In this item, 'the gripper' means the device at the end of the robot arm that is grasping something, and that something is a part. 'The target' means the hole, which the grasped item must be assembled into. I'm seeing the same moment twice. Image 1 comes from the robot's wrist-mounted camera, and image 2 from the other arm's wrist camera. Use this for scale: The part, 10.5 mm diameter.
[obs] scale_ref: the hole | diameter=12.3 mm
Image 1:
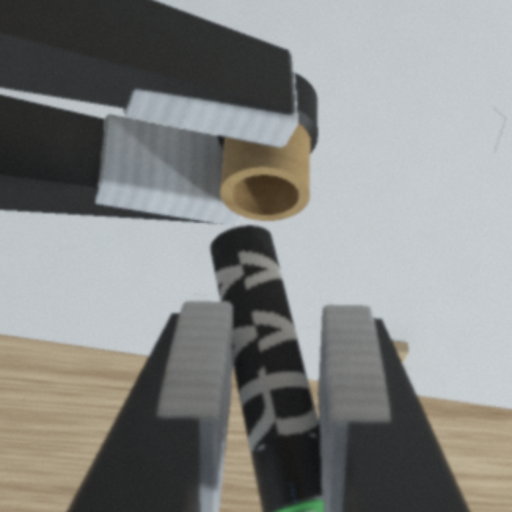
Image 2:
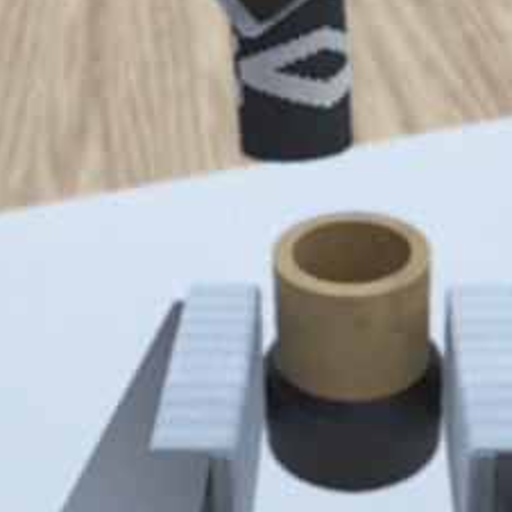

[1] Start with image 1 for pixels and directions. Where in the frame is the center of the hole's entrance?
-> x=265, y=195

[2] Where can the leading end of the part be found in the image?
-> x=240, y=241

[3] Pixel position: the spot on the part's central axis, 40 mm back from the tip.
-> x=295, y=483

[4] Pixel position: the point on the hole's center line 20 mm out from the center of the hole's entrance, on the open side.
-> x=261, y=291

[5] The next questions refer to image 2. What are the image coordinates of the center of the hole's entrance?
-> x=351, y=250

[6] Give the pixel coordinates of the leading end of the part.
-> x=297, y=150

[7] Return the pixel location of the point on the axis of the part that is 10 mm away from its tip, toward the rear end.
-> x=289, y=43

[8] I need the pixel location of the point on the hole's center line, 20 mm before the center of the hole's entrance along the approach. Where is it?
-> x=349, y=70

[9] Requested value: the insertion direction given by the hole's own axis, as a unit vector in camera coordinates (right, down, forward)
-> [0.01, 0.90, 0.44]

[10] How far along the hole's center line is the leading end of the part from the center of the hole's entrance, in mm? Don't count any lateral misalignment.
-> 14.3 mm

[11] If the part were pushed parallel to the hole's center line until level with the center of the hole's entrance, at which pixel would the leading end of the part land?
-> x=301, y=281

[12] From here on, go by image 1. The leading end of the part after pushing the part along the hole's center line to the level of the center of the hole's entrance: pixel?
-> x=244, y=172

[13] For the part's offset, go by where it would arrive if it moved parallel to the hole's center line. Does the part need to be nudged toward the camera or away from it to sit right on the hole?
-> Away from it

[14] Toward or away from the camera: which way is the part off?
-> Toward the camera

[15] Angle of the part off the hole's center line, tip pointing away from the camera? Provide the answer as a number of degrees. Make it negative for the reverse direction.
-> -1

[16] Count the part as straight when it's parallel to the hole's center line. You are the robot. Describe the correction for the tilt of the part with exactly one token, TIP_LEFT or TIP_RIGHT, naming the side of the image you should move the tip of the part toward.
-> TIP_RIGHT

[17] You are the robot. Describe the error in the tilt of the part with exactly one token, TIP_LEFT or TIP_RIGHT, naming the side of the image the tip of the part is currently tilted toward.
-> TIP_LEFT
